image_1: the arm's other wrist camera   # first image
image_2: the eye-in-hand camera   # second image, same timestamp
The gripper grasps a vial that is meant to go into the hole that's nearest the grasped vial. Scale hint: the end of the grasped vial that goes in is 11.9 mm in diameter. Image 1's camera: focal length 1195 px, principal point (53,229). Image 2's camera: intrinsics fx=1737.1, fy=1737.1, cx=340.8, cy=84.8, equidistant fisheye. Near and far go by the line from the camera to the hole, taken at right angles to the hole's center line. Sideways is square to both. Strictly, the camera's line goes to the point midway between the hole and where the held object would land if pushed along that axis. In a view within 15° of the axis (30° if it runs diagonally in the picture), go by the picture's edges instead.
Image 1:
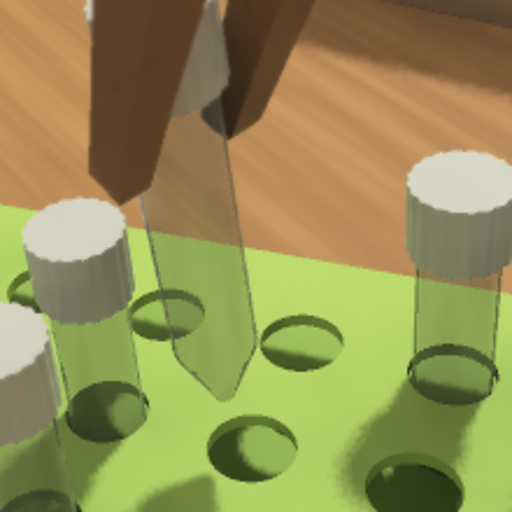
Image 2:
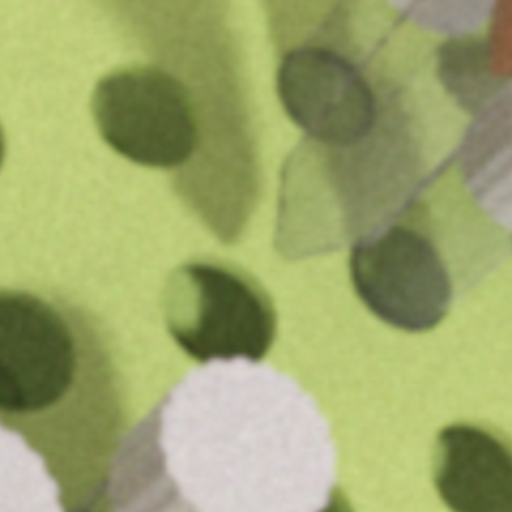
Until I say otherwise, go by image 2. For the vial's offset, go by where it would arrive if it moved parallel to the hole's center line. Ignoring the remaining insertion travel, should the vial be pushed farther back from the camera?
No.
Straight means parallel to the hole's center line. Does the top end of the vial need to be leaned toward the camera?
Yes
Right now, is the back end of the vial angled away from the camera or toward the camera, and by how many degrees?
Away from the camera, 4 degrees
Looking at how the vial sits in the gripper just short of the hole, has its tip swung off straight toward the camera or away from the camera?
Its tip has swung 4° toward the camera.
